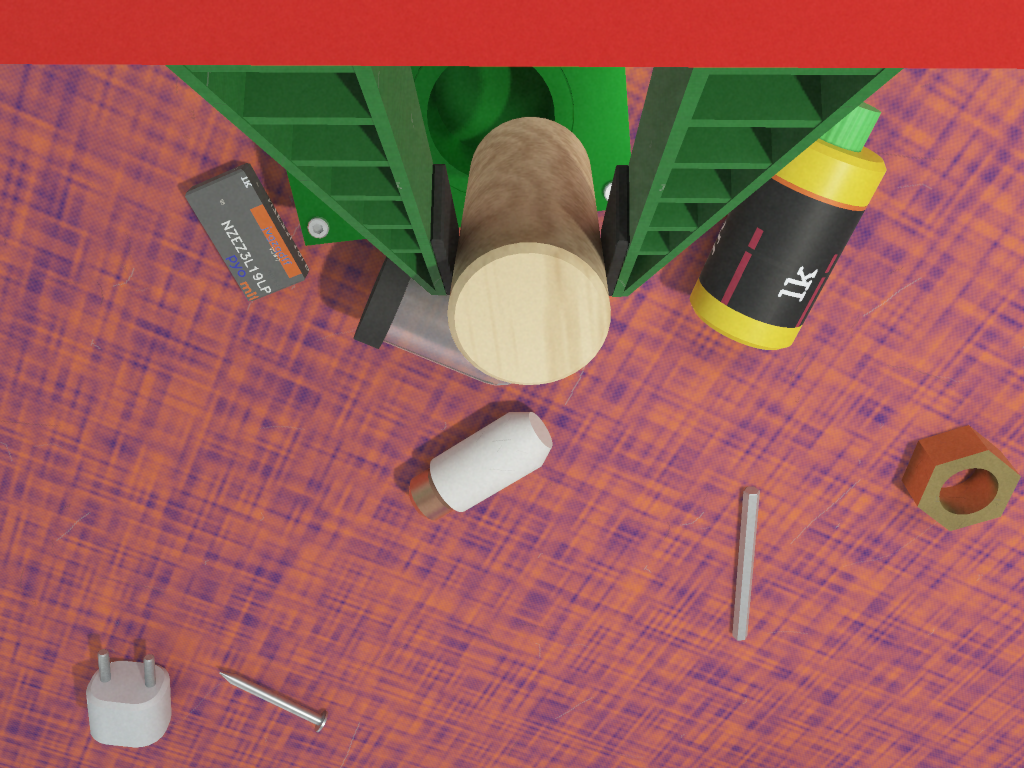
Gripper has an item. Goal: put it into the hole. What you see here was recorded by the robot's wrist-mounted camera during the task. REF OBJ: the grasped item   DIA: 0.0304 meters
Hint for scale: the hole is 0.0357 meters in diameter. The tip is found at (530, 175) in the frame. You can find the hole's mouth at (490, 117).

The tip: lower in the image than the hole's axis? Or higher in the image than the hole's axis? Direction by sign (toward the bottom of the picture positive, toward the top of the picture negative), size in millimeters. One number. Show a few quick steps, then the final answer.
Tip at (530, 175), hole at (490, 117)
Gap along the axis ≈ 32.9 mm
Pushed straight in, it lands at (529, 140)
Its miss has a component of 22.8 px toward the bottom of the picture
Scale that way ≈ 3.58 px/mm
Offset = 22.8 / 3.58 = 6.4 mm
=> +6.4
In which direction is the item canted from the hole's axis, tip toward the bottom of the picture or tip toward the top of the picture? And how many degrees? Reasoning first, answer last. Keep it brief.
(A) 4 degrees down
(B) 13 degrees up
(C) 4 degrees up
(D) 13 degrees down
Tip at (530, 175)
50 mm back along its center line: (529, 263)
If it were straight, that would be at (532, 248)
The difference has a component of 15.8 px toward the bottom of the picture
At about 4.56 px/mm, that's 15.8 / 4.56 = 3.5 mm
Its back end leans asin(3.5 / 50) = 4° that way, so its tip points toward the top of the picture
=> C
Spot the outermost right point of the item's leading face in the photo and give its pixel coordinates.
(585, 175)
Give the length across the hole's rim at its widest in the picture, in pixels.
130 px
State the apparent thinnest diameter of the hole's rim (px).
127 px
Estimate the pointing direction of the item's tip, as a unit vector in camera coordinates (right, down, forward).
[0.02, -0.55, 0.83]
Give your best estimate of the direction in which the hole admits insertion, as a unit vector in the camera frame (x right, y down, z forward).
[0.01, -0.50, 0.87]
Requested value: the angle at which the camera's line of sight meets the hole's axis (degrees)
14 degrees
